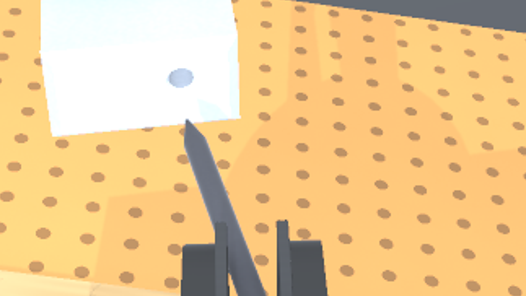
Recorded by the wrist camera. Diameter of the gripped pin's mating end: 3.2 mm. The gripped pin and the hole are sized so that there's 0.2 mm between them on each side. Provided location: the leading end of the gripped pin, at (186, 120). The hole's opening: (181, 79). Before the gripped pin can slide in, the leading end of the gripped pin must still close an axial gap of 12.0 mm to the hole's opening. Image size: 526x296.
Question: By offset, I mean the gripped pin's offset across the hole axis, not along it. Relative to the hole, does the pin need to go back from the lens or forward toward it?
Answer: Back from the lens, 2.8 mm.
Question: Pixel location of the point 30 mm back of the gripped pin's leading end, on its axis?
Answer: (247, 284)
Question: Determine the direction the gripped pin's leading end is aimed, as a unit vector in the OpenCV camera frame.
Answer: [-0.29, -0.55, 0.78]
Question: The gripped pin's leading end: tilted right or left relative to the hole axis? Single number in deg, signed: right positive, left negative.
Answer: -9.2
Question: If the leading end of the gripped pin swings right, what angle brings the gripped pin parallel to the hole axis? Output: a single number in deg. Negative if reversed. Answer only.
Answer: 9.2
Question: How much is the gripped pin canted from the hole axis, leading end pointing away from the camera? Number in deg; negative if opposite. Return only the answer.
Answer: -0.8
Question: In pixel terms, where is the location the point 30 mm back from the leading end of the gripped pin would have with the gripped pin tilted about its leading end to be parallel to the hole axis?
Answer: (207, 289)
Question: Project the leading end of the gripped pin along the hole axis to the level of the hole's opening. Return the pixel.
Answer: (179, 64)
